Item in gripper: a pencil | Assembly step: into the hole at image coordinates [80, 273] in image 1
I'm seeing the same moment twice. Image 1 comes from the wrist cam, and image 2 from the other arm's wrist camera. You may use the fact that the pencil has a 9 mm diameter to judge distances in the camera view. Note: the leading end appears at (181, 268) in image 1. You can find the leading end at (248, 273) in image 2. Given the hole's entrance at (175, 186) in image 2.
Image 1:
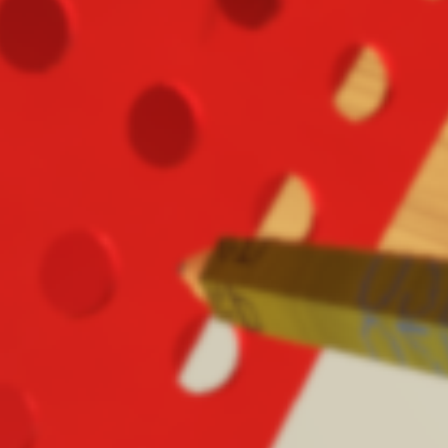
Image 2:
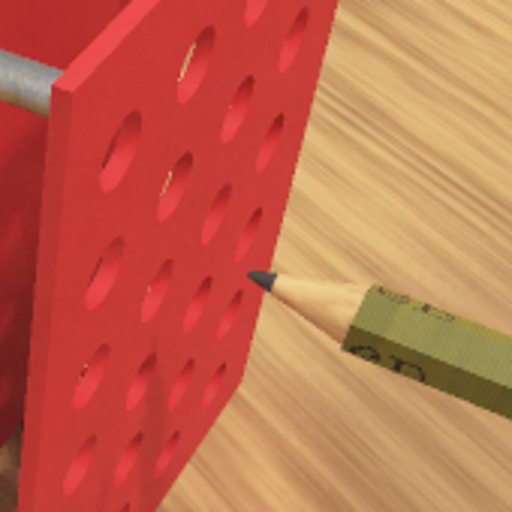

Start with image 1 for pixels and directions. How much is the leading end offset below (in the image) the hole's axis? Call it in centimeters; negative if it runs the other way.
-0.38
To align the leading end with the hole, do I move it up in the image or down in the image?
down
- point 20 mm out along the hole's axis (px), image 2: (332, 244)
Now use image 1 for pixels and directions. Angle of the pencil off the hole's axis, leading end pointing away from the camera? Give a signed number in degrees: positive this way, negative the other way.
1
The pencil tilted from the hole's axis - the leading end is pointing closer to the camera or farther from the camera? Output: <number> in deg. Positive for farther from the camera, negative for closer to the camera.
1
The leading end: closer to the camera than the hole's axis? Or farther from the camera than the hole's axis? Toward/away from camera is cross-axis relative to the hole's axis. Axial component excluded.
farther
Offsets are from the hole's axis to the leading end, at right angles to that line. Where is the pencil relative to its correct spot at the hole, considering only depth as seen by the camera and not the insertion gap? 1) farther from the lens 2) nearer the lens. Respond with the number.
1
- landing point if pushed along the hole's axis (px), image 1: (135, 254)
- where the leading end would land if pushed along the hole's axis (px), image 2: (154, 236)
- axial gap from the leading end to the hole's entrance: 1.25 cm
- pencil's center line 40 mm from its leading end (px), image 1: (402, 307)
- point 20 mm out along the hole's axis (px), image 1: (151, 300)
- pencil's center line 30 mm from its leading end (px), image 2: (506, 375)
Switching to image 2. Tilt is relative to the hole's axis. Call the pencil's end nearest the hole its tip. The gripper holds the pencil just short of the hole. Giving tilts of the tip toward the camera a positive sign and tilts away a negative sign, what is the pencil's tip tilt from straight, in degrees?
+3°
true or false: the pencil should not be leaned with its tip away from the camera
false
